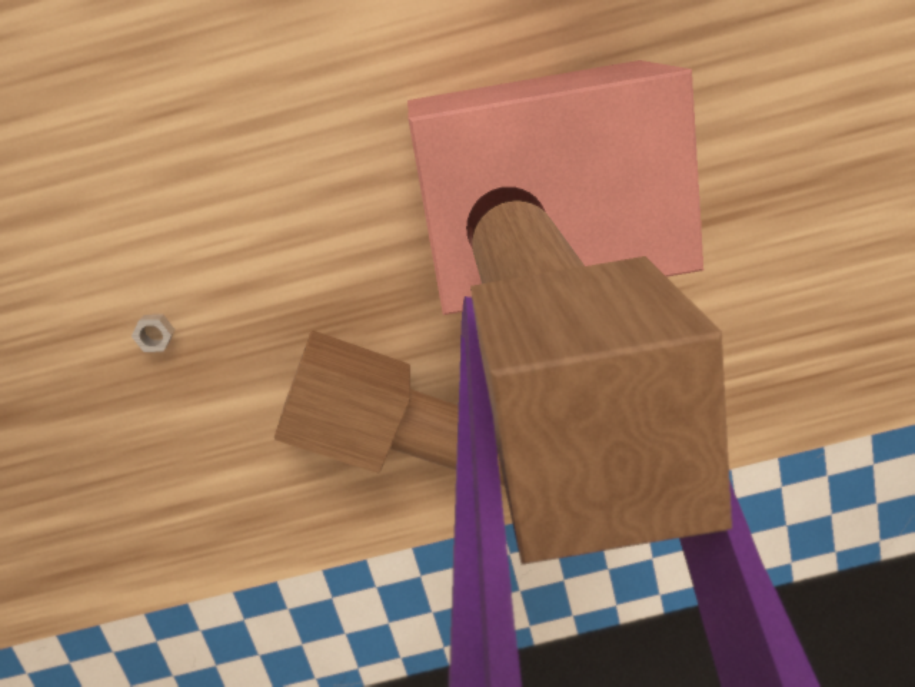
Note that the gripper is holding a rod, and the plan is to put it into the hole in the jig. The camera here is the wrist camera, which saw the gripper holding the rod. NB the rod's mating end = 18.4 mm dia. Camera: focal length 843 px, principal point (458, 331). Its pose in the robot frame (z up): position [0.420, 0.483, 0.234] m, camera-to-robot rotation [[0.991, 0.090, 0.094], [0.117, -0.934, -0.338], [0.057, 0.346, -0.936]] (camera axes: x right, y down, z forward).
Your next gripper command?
It's lined up and straight, so slide it straight in.
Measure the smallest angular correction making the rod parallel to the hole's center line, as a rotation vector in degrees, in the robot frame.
[0, 0, 0]
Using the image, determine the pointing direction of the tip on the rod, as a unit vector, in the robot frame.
[0.00, 0.00, -1.00]
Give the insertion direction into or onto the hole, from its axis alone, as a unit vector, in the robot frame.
[0.00, 0.00, -1.00]
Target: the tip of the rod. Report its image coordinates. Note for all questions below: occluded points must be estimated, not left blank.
(514, 241)
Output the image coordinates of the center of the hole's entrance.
(507, 227)
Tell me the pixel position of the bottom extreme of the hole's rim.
(506, 267)
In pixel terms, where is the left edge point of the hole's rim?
(466, 228)
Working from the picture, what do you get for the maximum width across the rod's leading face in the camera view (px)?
67
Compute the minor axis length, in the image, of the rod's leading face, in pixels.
64
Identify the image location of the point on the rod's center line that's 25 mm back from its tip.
(529, 274)
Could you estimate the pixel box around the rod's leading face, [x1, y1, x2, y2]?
[480, 208, 547, 273]
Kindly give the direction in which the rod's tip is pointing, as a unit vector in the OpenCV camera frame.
[-0.06, -0.35, 0.94]
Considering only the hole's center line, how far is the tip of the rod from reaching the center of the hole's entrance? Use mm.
Can't tell exactly when looking along the axis: roughly 6 to 26 mm. A side view would help.
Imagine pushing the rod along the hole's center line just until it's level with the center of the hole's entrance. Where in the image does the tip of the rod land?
(507, 227)
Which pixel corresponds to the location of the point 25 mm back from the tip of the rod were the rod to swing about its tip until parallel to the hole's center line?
(529, 274)
